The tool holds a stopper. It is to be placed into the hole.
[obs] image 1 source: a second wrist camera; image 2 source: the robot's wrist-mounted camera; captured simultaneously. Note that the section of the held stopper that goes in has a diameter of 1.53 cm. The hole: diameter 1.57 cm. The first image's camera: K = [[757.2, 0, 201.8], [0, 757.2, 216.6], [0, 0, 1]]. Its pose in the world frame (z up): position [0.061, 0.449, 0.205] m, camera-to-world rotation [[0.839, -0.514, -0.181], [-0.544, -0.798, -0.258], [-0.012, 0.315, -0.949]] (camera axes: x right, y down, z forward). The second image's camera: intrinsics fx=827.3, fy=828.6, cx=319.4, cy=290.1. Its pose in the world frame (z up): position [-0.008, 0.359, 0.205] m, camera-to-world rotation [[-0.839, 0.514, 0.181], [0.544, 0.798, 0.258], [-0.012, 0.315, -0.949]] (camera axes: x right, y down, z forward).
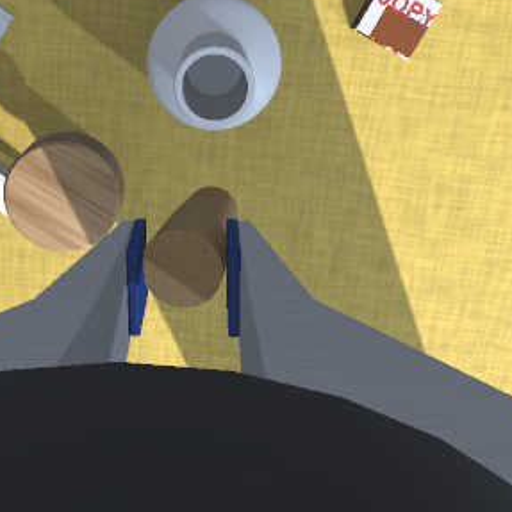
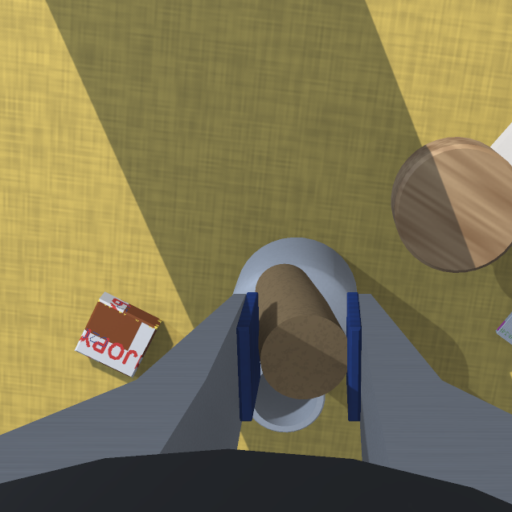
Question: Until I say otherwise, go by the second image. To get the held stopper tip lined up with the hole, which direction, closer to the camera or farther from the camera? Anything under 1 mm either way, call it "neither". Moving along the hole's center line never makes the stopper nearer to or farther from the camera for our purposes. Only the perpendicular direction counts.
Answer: Farther

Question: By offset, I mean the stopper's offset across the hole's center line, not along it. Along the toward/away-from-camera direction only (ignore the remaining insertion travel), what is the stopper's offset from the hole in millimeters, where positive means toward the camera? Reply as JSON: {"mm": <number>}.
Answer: {"mm": 28.3}

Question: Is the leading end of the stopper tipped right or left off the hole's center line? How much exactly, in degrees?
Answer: Left, 9°

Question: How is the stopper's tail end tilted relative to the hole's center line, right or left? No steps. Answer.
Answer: Right
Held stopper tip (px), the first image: (212, 211)
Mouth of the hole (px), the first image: (214, 87)
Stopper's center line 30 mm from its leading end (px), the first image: (188, 255)
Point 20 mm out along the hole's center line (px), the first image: (215, 102)
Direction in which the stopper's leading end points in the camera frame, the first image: [0.17, -0.31, 0.94]
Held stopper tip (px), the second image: (283, 290)
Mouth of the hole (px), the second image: (284, 396)
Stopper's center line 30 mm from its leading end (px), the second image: (300, 342)
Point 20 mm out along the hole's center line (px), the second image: (279, 437)
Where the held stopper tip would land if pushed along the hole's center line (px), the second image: (285, 282)
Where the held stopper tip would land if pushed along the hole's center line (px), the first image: (212, 203)

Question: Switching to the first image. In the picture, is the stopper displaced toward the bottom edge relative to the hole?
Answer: Yes

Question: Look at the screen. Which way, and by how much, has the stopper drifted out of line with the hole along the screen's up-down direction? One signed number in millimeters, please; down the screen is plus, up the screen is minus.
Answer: +28.5 mm
